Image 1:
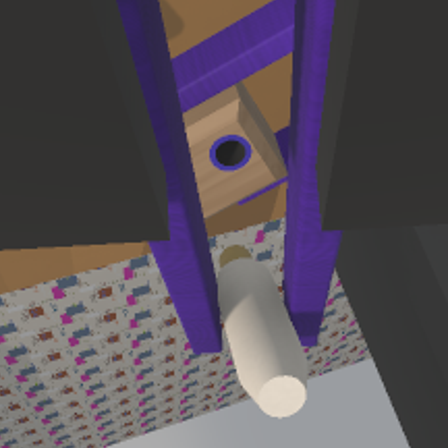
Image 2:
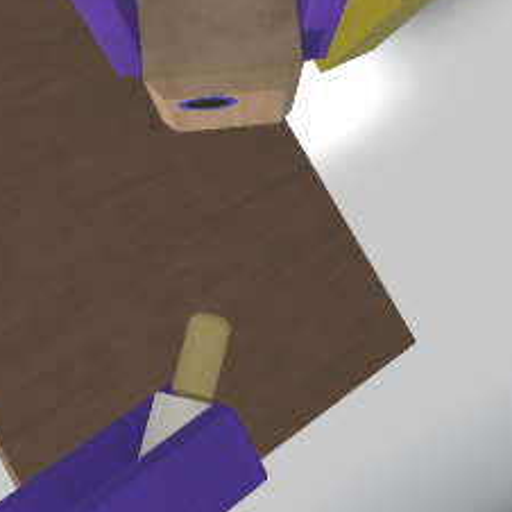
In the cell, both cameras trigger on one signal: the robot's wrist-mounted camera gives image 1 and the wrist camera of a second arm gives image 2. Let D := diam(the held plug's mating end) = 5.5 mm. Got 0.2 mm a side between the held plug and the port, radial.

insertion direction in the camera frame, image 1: [-0.25, -0.79, 0.56]
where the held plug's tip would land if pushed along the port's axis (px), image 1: (207,154)
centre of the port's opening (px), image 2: (207,103)
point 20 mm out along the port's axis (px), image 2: (221,252)
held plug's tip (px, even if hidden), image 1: (235,258)
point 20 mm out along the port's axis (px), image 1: (250,224)
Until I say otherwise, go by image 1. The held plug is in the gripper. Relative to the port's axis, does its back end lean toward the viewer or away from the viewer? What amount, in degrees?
21° toward
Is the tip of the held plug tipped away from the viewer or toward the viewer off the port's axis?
away
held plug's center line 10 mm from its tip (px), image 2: (192,392)
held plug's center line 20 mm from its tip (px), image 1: (252,310)
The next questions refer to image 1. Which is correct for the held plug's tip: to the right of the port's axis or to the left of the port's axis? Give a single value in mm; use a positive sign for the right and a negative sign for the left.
-4.2
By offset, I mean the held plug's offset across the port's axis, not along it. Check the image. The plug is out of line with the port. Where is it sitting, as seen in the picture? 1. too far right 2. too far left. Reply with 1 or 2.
2
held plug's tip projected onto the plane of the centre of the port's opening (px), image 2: (193,110)
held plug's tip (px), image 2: (211,316)
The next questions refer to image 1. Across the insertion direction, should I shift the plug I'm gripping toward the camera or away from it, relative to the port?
I should shift it away from the camera.
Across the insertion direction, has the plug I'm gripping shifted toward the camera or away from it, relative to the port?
It has shifted toward the camera.
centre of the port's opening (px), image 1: (230,153)
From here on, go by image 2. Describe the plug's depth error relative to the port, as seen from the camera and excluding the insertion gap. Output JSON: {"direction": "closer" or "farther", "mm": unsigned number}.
{"direction": "farther", "mm": 3.8}
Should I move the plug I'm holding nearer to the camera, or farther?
I should move it nearer.
